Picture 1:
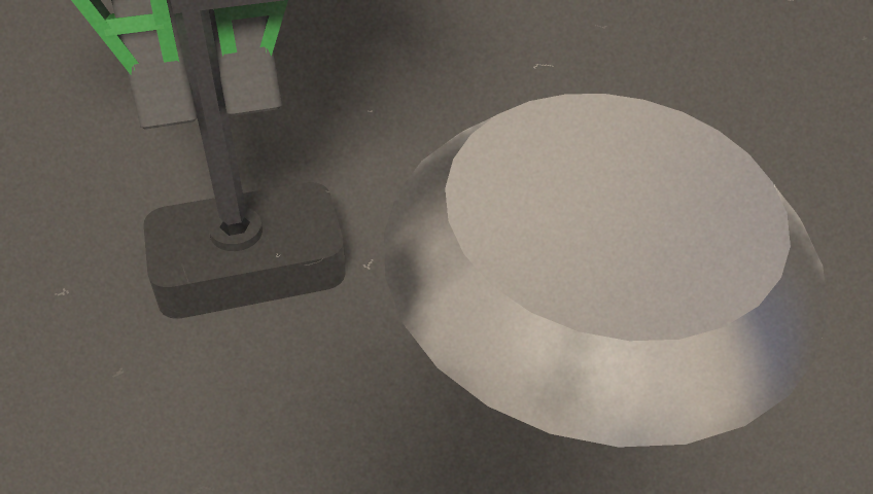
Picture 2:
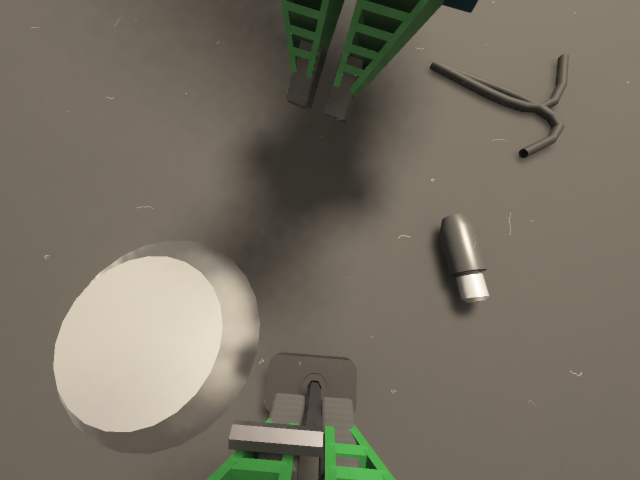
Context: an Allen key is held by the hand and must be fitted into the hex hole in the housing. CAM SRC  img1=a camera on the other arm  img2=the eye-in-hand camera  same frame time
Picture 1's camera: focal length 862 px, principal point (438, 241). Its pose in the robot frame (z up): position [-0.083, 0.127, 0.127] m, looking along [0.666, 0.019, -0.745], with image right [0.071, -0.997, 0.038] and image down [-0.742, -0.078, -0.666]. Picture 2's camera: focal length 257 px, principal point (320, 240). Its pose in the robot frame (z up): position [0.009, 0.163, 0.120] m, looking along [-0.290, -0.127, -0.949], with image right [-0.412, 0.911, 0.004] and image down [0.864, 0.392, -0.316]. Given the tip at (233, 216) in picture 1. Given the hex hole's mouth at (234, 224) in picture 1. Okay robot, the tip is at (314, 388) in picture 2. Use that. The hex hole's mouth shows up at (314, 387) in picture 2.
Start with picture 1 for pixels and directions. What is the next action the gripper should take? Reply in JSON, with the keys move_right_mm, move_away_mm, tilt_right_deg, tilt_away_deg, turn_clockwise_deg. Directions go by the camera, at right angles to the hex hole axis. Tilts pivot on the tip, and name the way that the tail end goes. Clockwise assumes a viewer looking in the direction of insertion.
{"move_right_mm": 0.0, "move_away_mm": 0.3, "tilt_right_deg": 0, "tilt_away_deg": 0, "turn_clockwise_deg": 0}
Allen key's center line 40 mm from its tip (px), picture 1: (199, 50)
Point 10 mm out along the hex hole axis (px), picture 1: (227, 189)
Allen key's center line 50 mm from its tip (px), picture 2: (310, 440)
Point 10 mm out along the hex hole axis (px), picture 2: (313, 393)
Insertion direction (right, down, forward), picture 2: [0.00, 0.32, 0.95]
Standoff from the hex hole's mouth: 2.7 mm
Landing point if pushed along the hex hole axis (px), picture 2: (314, 387)
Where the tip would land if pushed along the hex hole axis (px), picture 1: (235, 225)
